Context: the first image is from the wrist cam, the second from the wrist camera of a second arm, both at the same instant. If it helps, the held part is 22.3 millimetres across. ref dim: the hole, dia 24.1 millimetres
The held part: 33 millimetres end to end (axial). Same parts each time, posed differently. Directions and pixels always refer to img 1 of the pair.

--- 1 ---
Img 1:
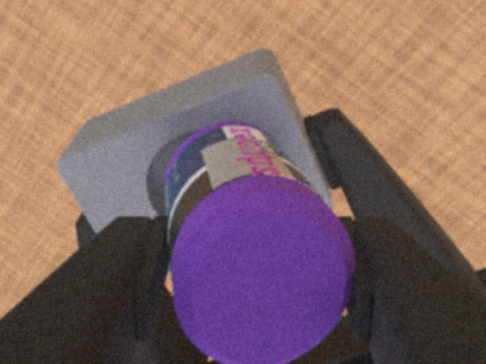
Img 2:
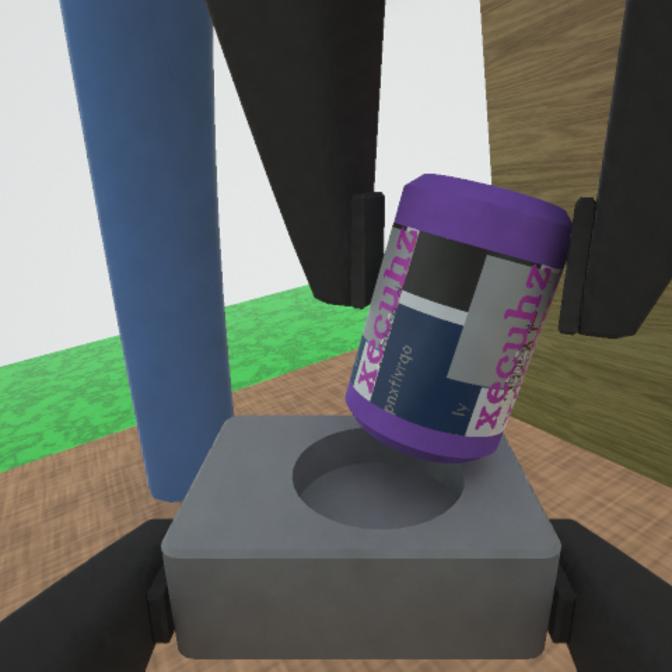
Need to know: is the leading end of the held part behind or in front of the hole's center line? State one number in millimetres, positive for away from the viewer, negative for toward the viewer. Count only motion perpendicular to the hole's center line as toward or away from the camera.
-5
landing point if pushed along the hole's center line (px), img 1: [228, 163]

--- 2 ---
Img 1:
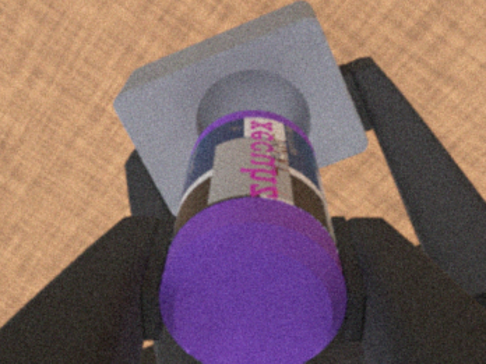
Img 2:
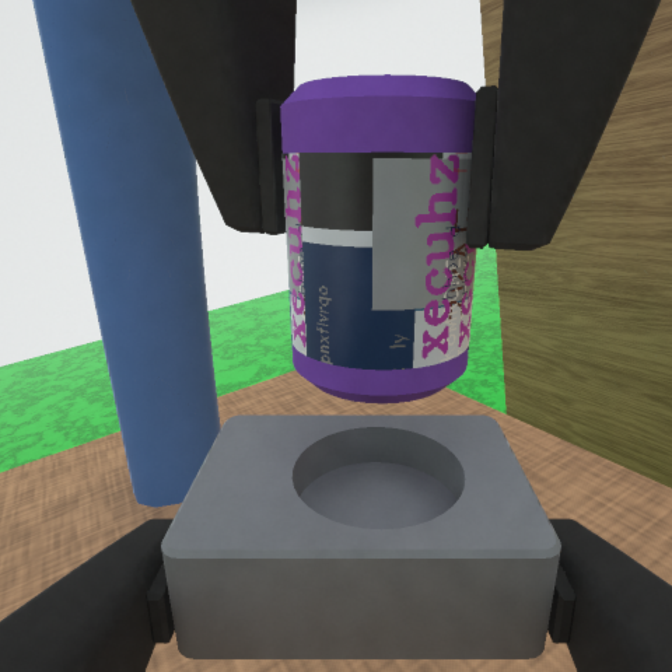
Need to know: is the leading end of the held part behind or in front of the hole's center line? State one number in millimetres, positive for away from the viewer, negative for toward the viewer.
0
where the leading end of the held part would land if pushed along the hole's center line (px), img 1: [253, 123]

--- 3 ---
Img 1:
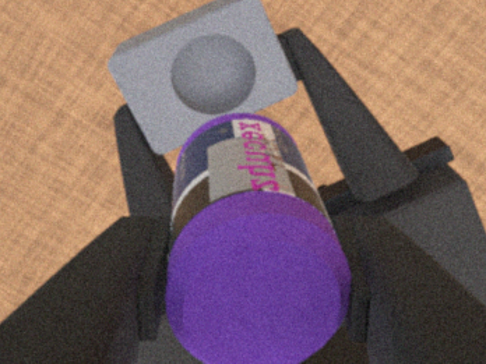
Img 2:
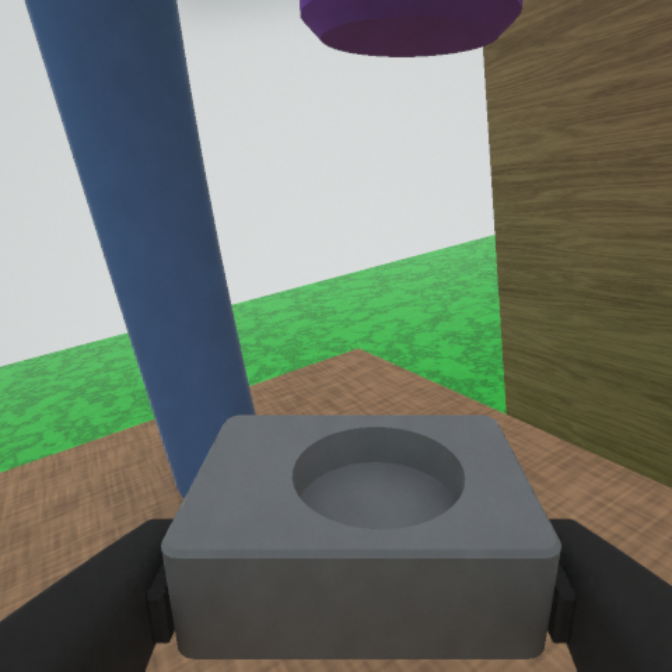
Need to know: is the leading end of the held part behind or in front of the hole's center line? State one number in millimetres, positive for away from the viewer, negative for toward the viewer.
0
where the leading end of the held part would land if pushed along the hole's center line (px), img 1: [222, 73]

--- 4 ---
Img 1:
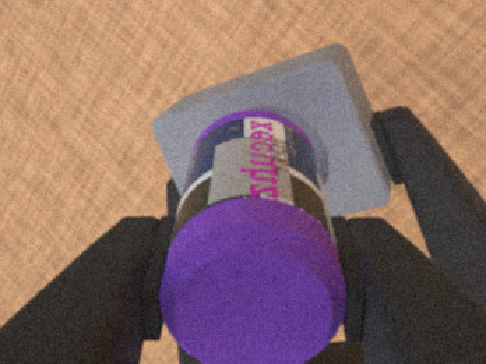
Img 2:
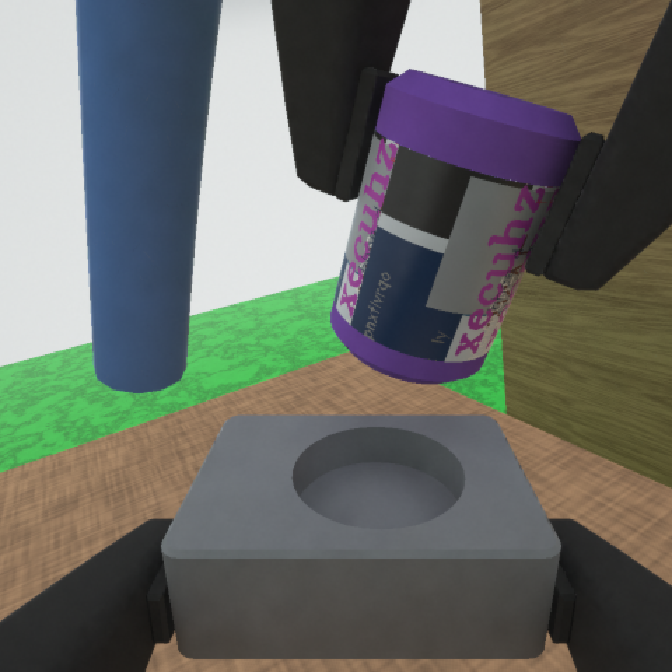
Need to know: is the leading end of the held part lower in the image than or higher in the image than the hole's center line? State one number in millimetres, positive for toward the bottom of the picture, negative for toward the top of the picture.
-8
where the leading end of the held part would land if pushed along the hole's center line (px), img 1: [276, 127]

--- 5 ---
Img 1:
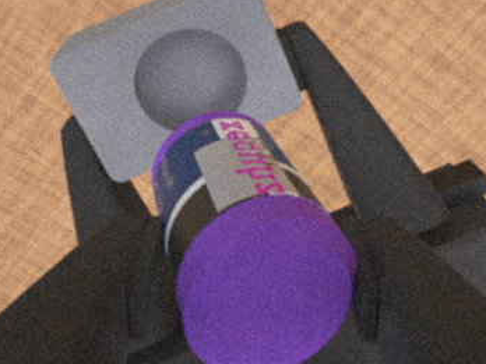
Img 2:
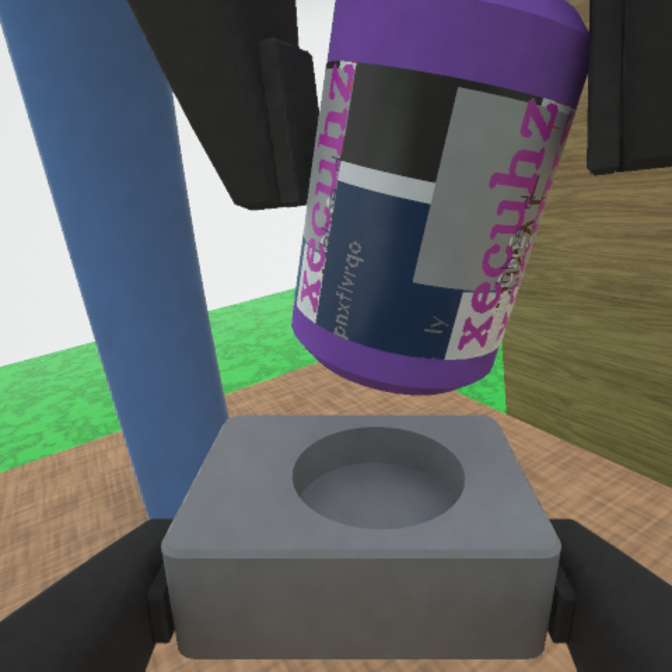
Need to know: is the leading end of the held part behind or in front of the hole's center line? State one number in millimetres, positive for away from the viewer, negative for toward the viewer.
7
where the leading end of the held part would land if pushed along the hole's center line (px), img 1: [209, 112]

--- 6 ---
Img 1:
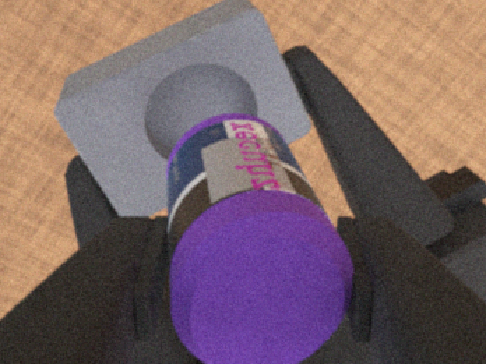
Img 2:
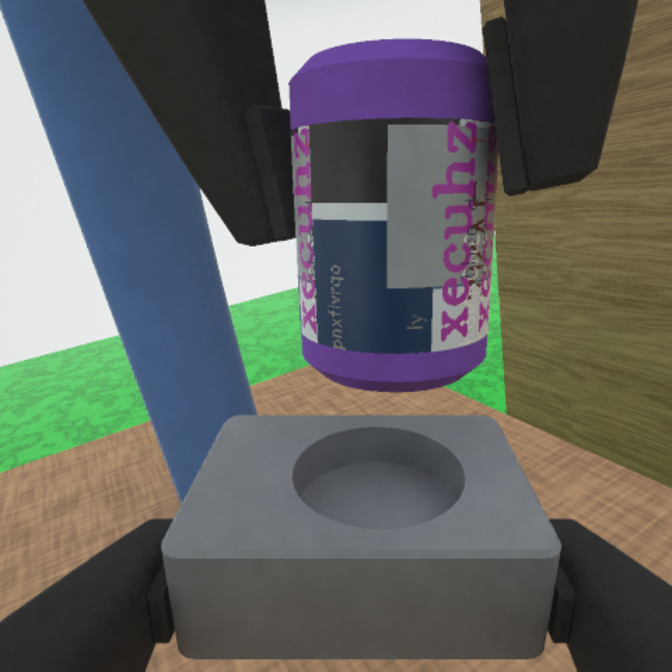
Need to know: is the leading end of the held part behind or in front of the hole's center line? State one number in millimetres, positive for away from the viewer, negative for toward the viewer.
2
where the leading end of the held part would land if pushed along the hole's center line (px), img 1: [214, 124]
